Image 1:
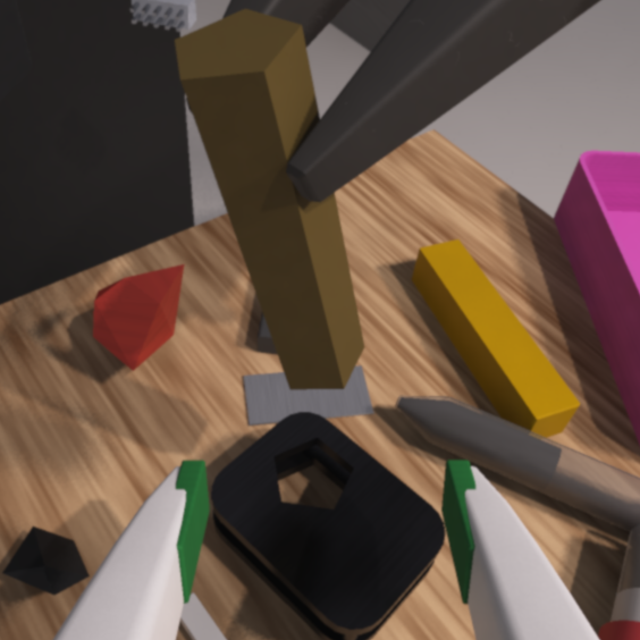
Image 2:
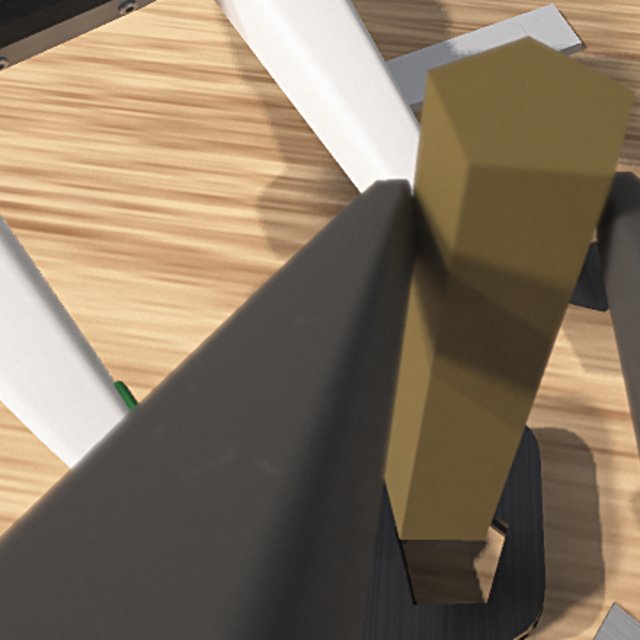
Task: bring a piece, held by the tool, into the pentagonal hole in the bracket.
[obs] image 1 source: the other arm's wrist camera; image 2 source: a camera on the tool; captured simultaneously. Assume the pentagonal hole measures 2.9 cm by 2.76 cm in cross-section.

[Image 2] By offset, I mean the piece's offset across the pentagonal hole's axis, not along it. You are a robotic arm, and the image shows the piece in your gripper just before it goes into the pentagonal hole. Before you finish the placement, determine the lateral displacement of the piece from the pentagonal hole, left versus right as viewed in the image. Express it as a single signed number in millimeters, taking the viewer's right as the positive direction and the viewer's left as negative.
+3 mm

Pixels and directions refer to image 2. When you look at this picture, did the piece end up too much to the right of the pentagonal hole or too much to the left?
right

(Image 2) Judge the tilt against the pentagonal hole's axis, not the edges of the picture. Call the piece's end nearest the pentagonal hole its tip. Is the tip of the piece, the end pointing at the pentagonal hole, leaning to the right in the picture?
No

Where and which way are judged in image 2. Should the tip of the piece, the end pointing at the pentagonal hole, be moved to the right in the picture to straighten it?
Yes

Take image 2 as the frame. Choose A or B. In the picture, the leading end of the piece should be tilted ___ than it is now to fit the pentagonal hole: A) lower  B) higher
B
